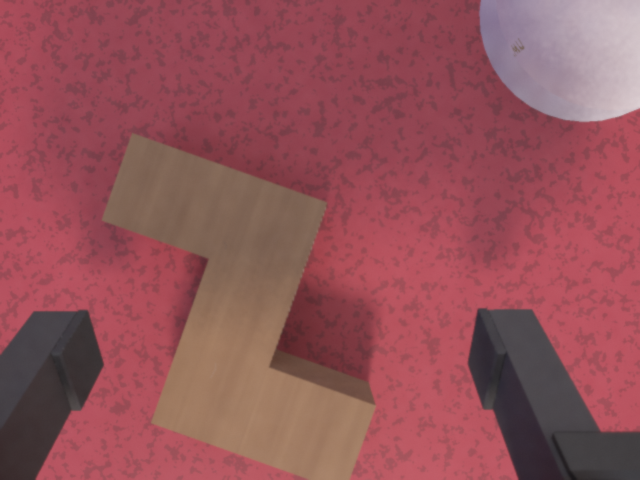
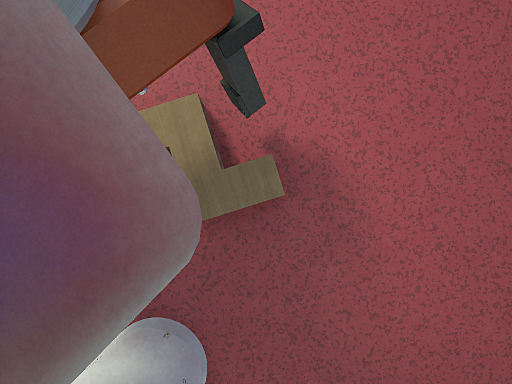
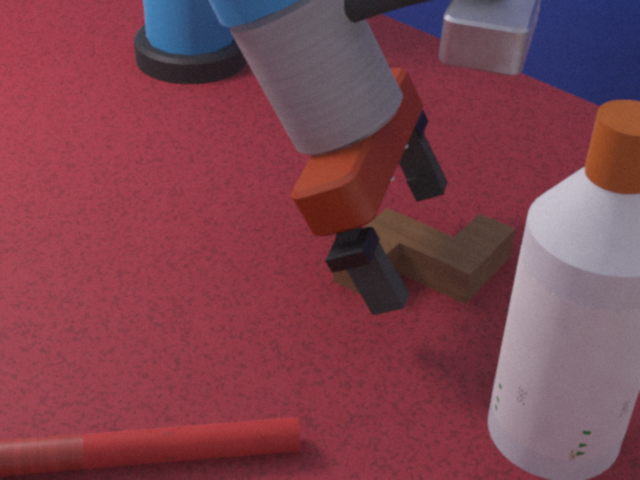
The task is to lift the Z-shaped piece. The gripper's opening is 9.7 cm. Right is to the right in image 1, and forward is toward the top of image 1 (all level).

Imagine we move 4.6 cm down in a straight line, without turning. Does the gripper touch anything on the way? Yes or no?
Yes
